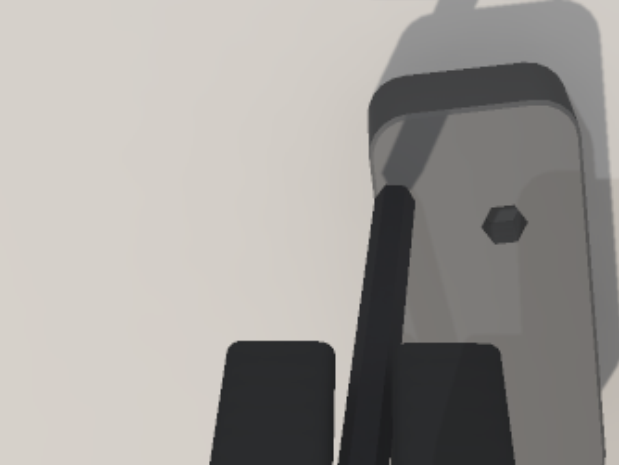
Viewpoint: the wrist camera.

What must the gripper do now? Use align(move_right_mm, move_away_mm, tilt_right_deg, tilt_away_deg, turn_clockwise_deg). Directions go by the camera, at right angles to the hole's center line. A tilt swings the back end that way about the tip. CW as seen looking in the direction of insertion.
align(9.9, 5.5, 7, -8, -8)
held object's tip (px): (395, 198)
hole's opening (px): (504, 224)
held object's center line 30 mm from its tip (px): (367, 429)
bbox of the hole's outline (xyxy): [482, 205, 526, 244]
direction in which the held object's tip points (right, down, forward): [0.06, -0.43, 0.90]
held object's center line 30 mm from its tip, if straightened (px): (407, 376)
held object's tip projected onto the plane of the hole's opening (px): (394, 187)
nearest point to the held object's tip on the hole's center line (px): (507, 235)
